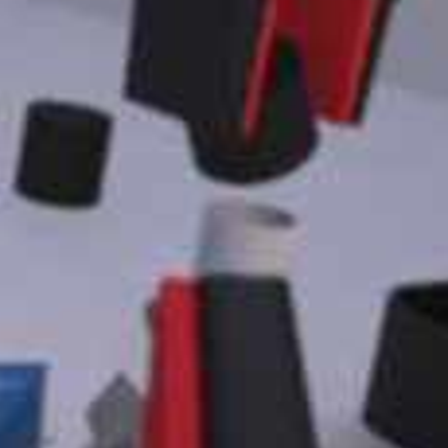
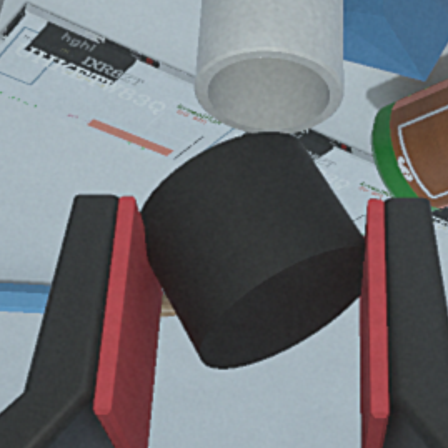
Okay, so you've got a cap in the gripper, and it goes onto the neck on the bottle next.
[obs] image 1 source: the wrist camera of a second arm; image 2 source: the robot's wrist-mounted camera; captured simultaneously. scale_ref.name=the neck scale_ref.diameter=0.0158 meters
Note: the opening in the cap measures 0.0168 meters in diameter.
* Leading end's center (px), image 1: [255, 148]
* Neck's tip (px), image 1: [254, 214]
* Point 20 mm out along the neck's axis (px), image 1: [279, 90]
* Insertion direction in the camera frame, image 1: [-0.16, 0.95, 0.29]
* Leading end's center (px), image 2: [221, 194]
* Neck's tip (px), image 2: [268, 95]
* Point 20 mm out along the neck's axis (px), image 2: [261, 265]
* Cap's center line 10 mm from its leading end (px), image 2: [265, 268]
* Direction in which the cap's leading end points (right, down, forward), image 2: [-0.49, -0.75, 0.44]
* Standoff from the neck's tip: 8.6 mm
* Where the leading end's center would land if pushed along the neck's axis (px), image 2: [225, 127]
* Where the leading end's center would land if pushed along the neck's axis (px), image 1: [245, 199]

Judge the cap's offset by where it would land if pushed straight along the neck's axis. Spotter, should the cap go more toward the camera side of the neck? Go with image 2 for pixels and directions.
Yes
